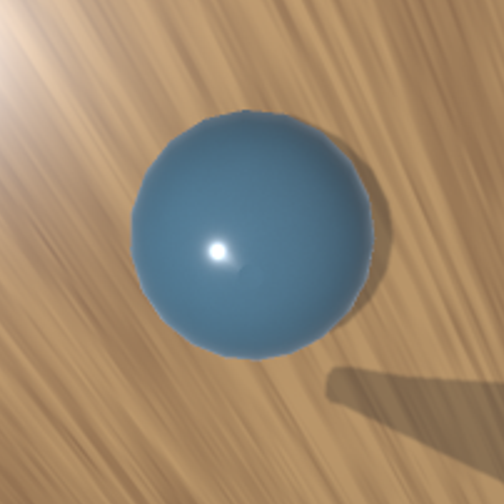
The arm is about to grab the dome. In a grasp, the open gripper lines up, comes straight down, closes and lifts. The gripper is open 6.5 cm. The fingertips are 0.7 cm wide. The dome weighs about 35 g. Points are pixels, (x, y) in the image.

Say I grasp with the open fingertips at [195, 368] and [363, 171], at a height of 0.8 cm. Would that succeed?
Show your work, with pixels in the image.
Way in: clear.
The fingers overlap it by 2.2 cm from their tips.
Width at the pads: 5.7 cm
Once gripped, the pads press on it about 15° from head-on.
Weight: about 35 g
Center of mass: [251, 252], 0.9 cm horizontally from the middle of where it's gripped
The pads can hold that.
Answer: Yes.
